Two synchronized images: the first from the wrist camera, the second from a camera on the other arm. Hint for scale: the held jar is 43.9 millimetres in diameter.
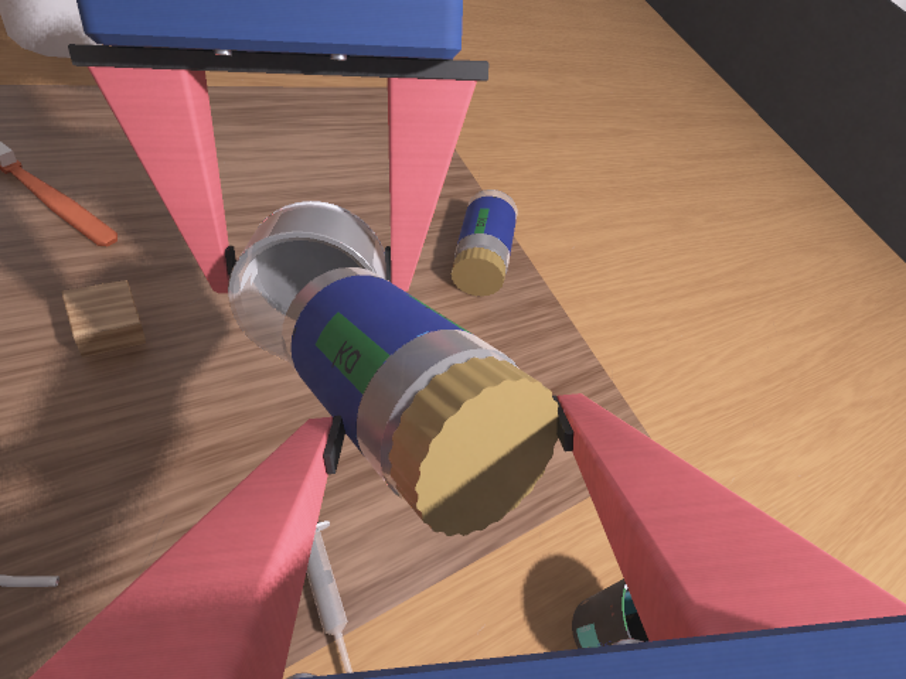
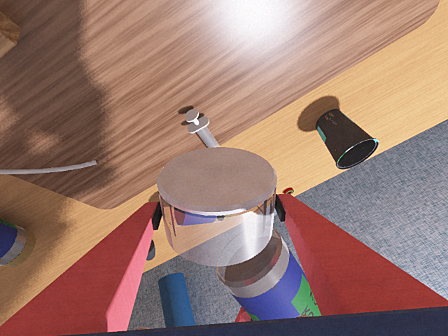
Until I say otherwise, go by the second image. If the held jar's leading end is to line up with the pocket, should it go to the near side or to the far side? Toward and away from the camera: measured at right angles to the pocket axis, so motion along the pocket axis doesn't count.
Far side

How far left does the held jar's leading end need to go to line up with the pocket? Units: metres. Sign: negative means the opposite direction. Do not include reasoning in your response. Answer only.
+0.0155

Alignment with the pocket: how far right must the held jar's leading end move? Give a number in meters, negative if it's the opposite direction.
-0.0155

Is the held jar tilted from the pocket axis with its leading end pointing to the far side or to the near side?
Far side

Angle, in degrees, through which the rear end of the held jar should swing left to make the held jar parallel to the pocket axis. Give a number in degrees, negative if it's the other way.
+30

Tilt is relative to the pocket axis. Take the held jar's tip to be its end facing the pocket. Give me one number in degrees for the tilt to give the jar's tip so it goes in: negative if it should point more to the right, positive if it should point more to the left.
-30°
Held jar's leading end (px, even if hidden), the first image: (342, 326)
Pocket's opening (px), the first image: (307, 304)
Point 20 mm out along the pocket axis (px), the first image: (299, 332)
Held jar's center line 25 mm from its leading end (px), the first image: (374, 354)
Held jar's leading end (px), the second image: (246, 251)
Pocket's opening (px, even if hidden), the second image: (219, 223)
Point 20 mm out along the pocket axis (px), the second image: (220, 248)
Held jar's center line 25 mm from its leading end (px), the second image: (266, 278)
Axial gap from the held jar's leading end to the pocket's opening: 0.0205 m
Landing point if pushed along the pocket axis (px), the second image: (247, 225)
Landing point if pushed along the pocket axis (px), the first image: (348, 297)
